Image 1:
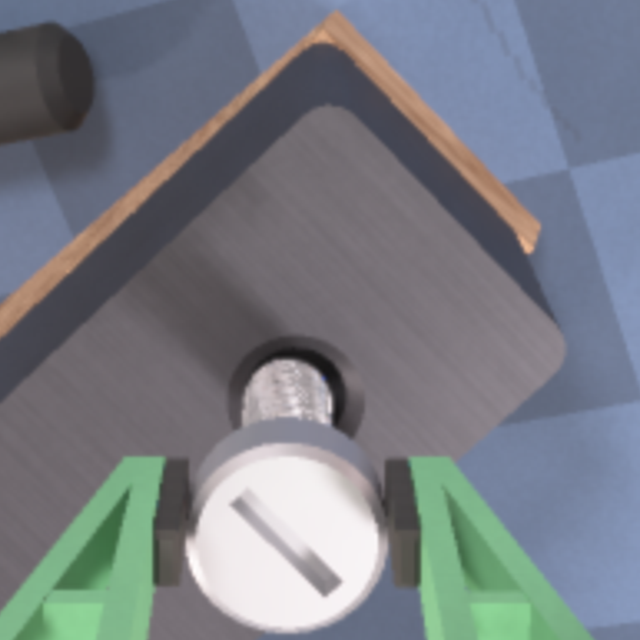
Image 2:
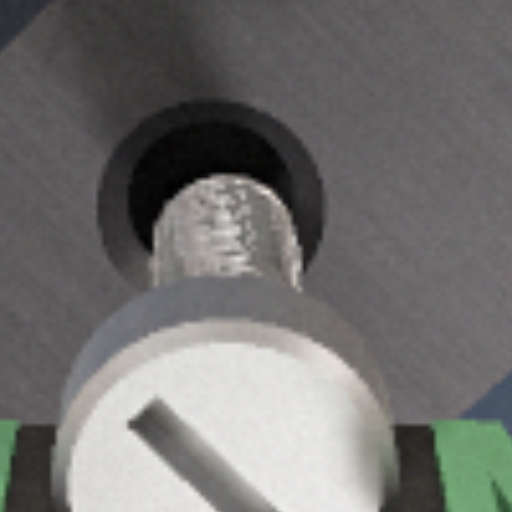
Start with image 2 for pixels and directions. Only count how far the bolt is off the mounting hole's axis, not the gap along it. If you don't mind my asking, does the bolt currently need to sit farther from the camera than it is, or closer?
closer
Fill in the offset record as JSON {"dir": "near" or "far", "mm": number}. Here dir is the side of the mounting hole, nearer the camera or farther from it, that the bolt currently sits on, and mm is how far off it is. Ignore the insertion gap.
{"dir": "far", "mm": 1.0}
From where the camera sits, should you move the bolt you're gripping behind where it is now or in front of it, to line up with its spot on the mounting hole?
In front
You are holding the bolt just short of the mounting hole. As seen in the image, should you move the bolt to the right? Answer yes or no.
No
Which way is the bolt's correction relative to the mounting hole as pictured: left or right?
Left
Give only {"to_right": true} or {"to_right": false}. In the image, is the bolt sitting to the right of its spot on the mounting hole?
{"to_right": true}
